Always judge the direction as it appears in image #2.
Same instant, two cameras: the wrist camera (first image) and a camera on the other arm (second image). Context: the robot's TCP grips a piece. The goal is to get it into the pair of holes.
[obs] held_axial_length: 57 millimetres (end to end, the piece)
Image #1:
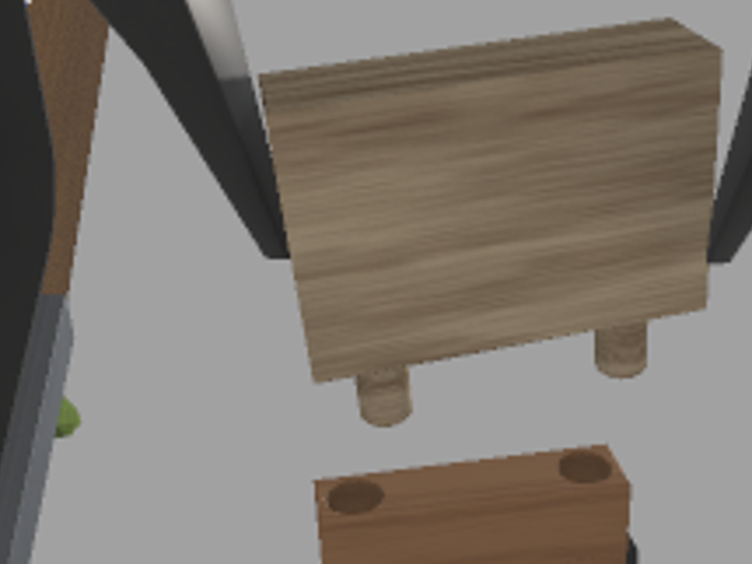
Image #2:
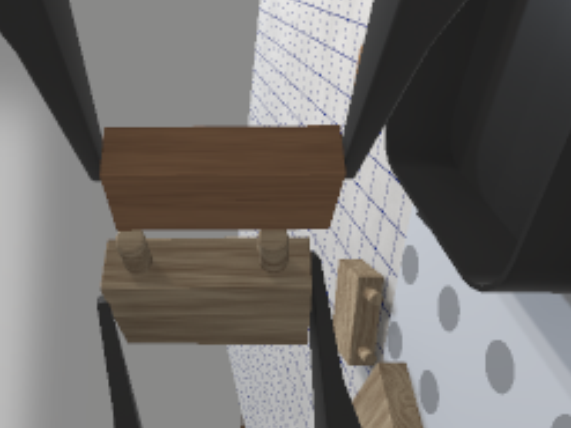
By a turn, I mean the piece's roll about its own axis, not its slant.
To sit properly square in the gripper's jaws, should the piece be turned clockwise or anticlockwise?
Anticlockwise
